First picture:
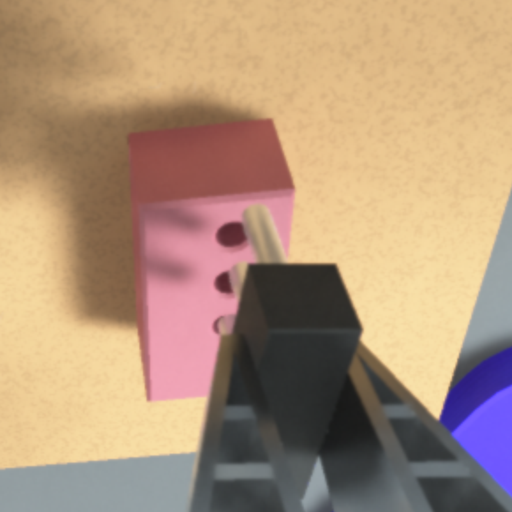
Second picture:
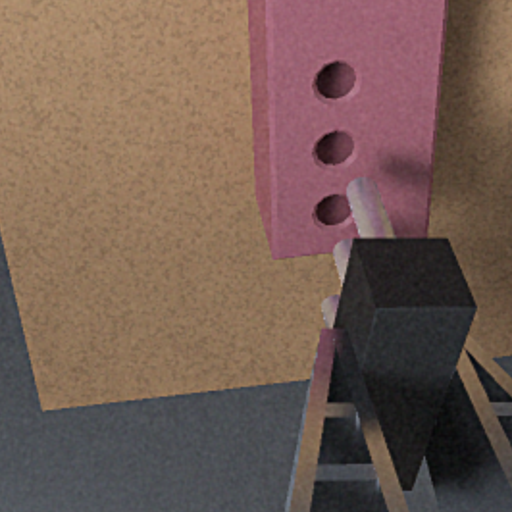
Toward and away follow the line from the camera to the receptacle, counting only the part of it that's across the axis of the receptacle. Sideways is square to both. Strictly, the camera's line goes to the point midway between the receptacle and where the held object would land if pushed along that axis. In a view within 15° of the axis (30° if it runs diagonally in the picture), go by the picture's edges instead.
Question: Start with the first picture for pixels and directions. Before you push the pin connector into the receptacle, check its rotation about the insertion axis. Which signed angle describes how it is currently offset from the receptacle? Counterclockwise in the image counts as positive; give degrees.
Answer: -8.2°
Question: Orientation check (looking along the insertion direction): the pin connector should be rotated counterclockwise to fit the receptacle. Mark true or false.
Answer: True
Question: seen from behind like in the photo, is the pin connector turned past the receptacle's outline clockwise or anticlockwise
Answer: clockwise
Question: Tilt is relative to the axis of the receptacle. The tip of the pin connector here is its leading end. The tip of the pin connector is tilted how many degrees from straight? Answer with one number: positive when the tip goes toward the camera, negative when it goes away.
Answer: -3.4°
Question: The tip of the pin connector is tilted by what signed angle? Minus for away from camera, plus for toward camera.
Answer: -3.4°
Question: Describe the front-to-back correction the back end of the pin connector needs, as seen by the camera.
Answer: Leaning away from the camera
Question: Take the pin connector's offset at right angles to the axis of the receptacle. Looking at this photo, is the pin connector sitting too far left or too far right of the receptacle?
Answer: It's sitting too far right.
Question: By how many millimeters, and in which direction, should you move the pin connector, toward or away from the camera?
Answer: 13 mm away from the camera
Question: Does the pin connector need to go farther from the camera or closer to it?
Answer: Farther from the camera, by 13 mm.
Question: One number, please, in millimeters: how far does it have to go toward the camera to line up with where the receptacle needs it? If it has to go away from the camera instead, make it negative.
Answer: -13 mm
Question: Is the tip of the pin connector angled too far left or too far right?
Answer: Too far left
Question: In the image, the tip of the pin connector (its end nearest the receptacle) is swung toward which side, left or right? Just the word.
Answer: left
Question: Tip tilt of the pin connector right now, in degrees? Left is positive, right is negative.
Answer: +1.8°
